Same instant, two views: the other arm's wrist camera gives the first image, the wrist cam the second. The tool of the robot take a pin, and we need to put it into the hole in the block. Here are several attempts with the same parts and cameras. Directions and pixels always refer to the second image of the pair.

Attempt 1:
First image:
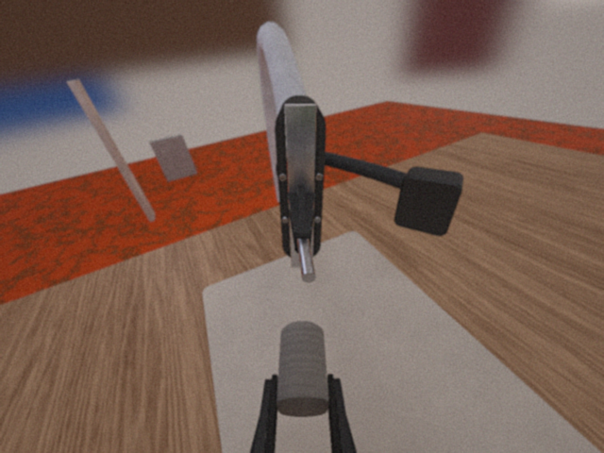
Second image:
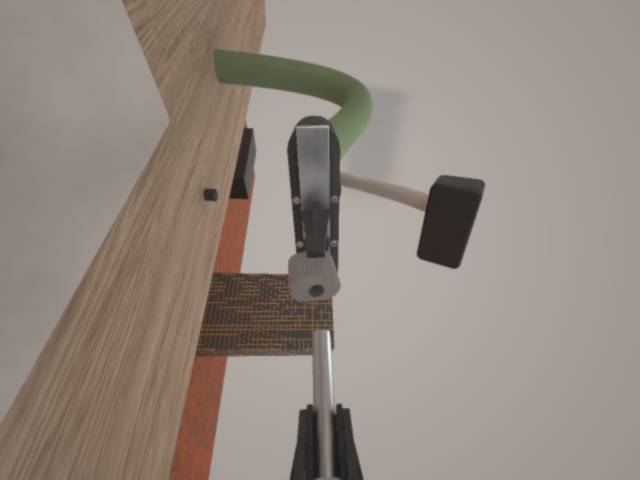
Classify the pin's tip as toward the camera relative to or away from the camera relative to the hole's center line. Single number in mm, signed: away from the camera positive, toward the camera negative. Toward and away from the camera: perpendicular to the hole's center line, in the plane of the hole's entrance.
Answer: -3.5
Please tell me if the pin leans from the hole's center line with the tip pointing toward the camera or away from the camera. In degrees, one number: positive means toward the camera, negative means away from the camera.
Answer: 4
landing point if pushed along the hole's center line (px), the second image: [312, 286]

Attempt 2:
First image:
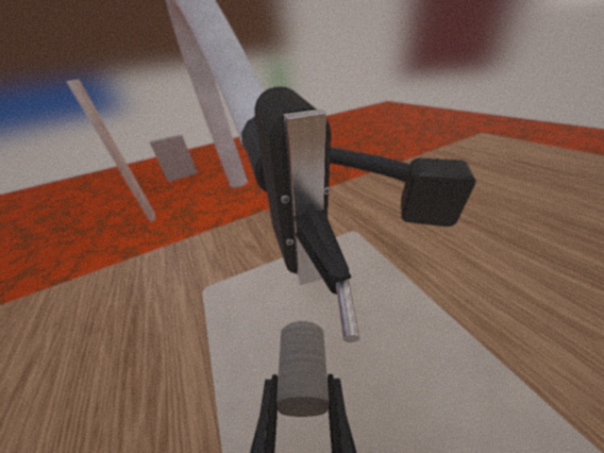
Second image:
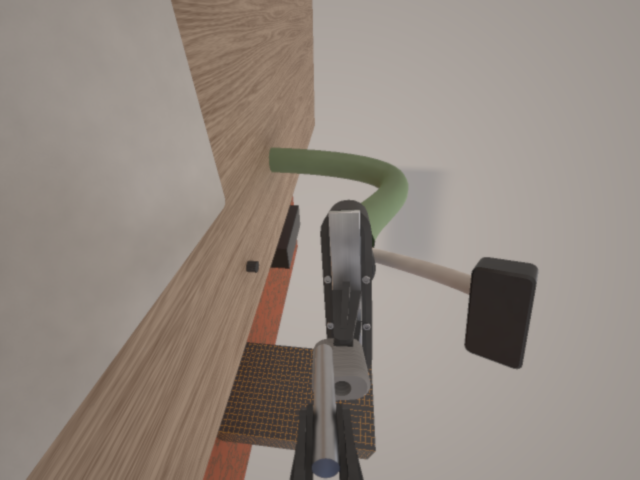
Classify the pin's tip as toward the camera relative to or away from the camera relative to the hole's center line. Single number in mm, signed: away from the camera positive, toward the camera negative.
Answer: -19.0
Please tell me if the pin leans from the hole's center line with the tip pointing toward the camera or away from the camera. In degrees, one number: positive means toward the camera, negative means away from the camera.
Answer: 0
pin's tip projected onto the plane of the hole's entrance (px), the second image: [323, 349]

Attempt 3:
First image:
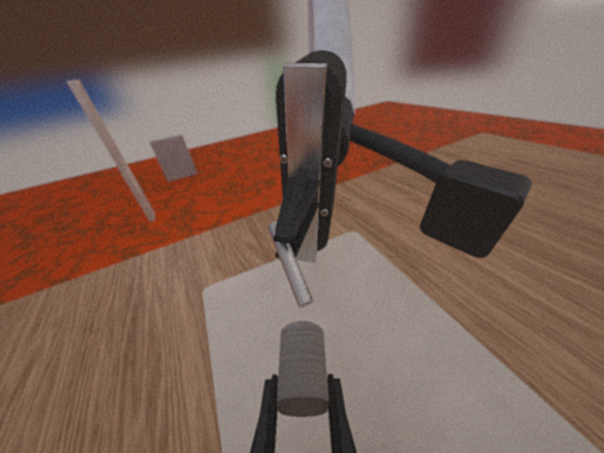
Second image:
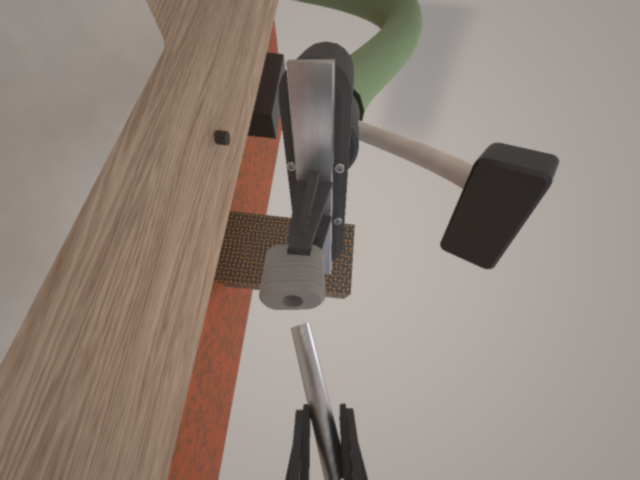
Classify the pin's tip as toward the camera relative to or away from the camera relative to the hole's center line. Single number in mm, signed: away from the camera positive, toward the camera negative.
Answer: -2.0
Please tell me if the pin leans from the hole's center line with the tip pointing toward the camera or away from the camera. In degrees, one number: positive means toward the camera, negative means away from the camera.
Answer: 20
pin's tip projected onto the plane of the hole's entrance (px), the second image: [301, 298]
